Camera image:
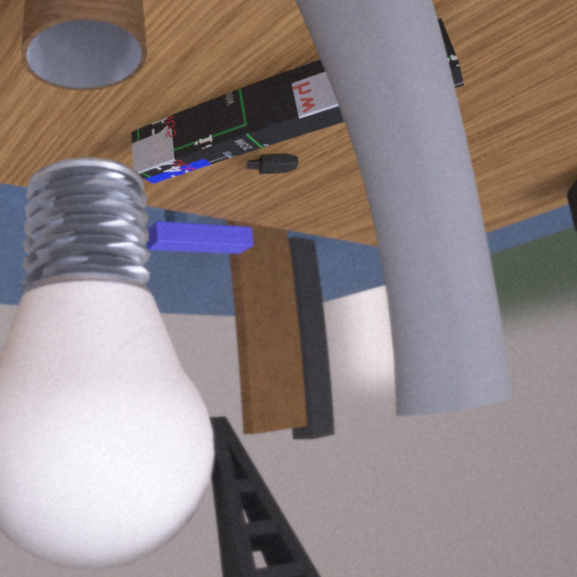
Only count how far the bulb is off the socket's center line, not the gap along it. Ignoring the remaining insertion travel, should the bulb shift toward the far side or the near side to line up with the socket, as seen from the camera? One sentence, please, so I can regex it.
It should shift toward the near side.
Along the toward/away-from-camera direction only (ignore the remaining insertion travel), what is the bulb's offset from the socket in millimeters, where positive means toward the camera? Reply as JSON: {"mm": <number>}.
{"mm": -5.1}
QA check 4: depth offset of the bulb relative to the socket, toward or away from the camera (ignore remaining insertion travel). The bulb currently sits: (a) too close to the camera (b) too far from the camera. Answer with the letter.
b
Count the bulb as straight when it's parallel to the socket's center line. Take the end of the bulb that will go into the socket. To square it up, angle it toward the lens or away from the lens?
Toward the lens
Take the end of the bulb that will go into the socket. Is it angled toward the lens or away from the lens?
Away from the lens
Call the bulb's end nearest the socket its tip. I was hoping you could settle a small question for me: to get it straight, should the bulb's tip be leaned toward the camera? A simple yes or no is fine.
Yes
